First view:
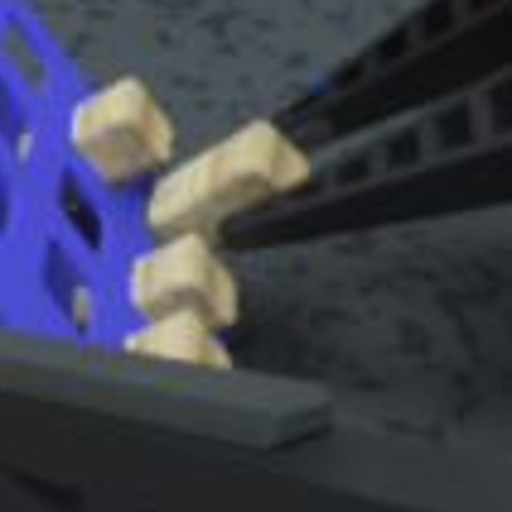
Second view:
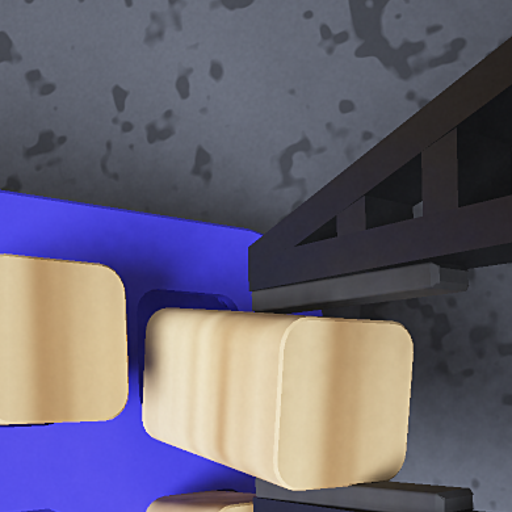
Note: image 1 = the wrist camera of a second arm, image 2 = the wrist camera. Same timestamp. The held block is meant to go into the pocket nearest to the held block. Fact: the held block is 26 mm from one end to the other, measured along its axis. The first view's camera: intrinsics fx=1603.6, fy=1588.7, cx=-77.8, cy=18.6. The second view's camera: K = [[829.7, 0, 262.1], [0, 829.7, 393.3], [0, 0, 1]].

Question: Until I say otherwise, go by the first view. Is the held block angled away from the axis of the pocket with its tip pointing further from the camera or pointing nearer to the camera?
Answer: further
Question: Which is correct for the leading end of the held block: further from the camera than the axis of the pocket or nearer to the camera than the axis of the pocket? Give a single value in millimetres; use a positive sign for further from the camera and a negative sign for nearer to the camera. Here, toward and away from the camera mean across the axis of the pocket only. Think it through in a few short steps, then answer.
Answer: The first view: tip at (177, 222), pocket at (163, 233)
The second view: tip at (202, 374), pocket at (192, 355)
Let g be the gap along the axis, d the offset away from the first view's camera, and s the offset downward in the first view
s ≈ -0.7 mm
In the first view it looks 3.3 mm out along the axis: 0.94 g + 0.35 d = 3.3
In the second view it looks 2.2 mm across the axis (down is positive): -0.82 d + 0.57 s = 2.2
Solving: g = 4.7 mm, d = -3.2 mm
Answer: -3.2
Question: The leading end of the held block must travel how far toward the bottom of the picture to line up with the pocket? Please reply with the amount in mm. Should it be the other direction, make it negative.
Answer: +0.7
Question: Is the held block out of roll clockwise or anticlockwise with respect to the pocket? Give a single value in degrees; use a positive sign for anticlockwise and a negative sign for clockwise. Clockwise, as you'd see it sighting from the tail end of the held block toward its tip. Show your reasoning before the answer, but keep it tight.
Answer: Across its tip, its midline runs from (152, 198) to (201, 246)
Matched to the pocket, that would run from (152, 198) to (201, 247)
So it's rolled about 0°
Answer: 0
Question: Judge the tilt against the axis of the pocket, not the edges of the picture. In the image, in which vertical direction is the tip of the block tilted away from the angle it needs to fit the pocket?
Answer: Down
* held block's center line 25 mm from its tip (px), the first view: (276, 165)
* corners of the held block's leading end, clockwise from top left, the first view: (159, 175), (207, 224), (195, 270), (145, 221)
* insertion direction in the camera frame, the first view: [-0.78, 0.47, 0.41]
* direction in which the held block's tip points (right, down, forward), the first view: [-0.65, 0.50, 0.57]
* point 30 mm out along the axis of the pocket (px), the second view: (390, 330)
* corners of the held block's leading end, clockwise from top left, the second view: (145, 306), (260, 312), (253, 436), (140, 441)
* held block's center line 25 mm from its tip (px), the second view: (341, 402)
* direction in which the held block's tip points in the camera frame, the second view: [-0.54, -0.12, 0.84]
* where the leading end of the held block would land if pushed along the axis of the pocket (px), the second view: (178, 376)
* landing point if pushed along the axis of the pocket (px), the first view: (156, 232)
